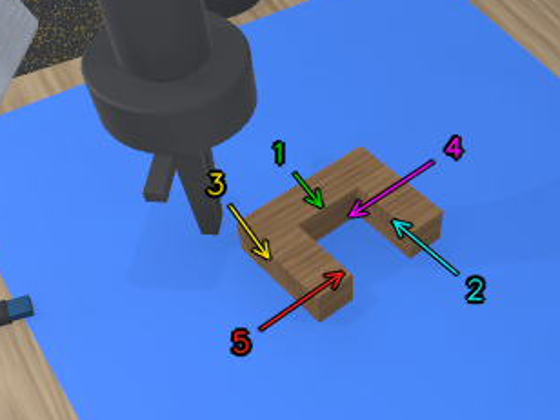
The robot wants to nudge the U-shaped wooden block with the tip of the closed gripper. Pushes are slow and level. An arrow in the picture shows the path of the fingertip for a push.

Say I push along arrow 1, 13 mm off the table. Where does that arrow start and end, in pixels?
From [294, 173] to [320, 205]

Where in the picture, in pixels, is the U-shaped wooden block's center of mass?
[334, 224]

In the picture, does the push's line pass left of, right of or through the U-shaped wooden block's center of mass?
Through it

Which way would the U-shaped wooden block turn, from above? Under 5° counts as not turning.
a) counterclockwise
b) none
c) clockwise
b
